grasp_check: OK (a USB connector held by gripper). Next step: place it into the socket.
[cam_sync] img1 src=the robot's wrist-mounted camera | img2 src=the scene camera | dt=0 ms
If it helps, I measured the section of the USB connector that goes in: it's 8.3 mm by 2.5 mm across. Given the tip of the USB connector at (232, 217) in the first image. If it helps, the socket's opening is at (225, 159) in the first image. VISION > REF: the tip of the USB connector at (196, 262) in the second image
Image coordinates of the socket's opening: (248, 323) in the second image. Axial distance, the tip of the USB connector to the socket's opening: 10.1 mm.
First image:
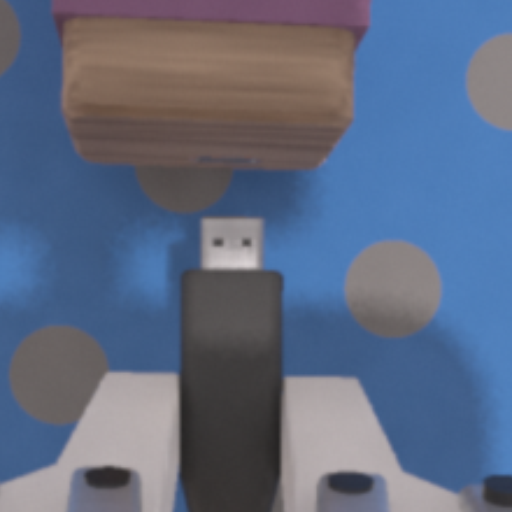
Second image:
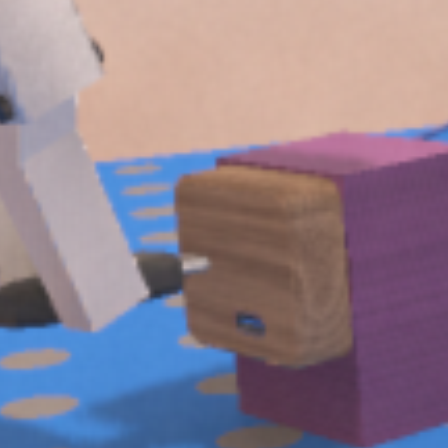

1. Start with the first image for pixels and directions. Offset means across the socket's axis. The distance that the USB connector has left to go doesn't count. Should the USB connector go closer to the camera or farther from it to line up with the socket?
Farther
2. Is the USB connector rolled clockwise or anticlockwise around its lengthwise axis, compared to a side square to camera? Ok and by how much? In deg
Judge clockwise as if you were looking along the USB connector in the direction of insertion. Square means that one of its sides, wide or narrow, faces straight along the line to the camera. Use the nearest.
0°
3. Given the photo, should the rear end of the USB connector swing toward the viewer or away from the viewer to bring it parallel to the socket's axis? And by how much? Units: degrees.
0°
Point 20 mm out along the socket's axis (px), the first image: (222, 302)
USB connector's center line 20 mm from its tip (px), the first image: (231, 371)
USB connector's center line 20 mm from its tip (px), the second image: (99, 286)
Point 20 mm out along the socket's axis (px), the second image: (154, 347)
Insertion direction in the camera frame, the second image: [0.80, -0.22, 0.56]
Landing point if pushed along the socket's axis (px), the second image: (243, 251)
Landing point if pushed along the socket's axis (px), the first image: (234, 140)
